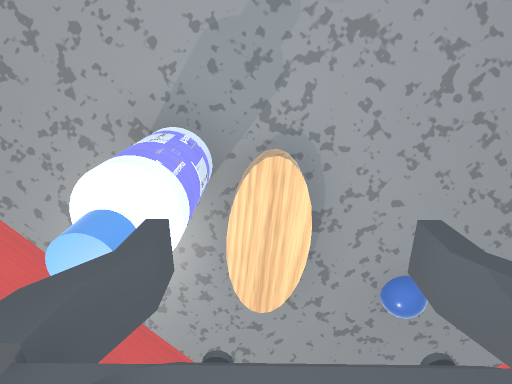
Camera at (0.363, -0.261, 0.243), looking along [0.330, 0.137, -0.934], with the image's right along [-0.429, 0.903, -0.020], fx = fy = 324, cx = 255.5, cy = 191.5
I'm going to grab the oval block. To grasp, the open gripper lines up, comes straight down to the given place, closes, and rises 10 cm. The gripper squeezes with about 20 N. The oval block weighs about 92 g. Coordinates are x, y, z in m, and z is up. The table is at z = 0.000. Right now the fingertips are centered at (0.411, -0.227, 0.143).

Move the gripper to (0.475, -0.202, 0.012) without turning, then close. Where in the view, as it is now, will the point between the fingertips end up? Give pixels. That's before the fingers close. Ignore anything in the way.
(268, 236)

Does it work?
Yes.
